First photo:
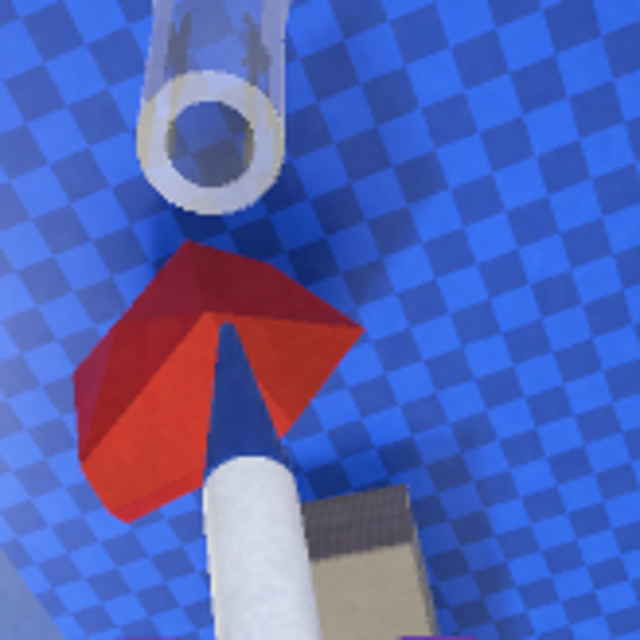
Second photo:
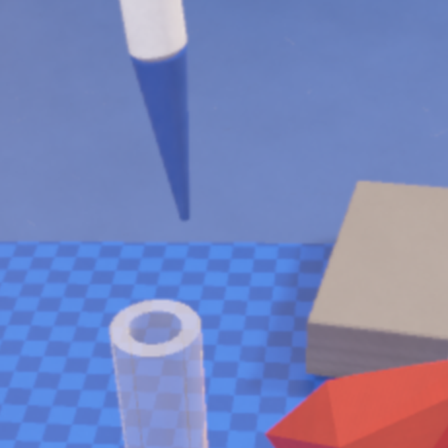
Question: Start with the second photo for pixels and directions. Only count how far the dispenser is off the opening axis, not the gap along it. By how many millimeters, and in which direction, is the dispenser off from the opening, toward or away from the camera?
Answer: 13 mm away from the camera
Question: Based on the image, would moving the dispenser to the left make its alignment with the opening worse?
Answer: No
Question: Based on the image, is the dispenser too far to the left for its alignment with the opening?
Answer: No
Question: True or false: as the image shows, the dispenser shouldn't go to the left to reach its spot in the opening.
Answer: False
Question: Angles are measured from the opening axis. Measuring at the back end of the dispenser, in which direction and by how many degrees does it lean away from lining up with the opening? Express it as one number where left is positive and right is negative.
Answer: +5°
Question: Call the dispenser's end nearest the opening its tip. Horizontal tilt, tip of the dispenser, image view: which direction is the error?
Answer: Right
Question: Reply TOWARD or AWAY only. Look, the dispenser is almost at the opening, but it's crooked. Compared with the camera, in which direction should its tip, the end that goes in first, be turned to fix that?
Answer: AWAY
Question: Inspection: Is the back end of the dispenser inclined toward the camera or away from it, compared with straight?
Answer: The back end is inclined 2° away from the camera.
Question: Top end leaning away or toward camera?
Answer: away
